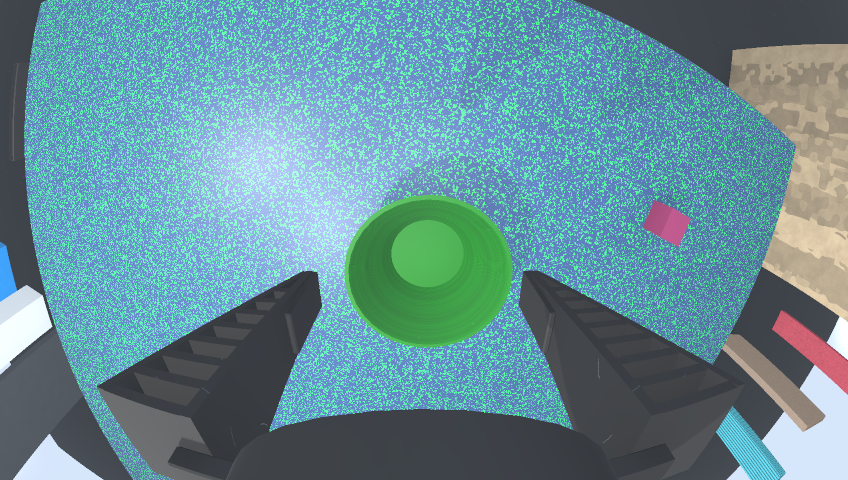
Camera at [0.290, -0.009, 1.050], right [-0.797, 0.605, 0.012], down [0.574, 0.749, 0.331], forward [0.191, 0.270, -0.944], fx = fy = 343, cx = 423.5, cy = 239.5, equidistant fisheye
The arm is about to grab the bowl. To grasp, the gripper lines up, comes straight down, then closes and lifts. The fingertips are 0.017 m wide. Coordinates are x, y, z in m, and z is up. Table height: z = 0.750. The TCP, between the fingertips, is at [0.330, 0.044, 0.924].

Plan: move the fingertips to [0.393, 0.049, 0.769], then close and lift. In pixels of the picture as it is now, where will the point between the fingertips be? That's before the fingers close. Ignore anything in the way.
[367, 249]

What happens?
It swings in the fingers, since they grip too far from its center of mass.

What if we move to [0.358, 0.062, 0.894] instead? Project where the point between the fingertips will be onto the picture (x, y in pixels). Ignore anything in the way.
[398, 315]

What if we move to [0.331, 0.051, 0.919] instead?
[428, 297]
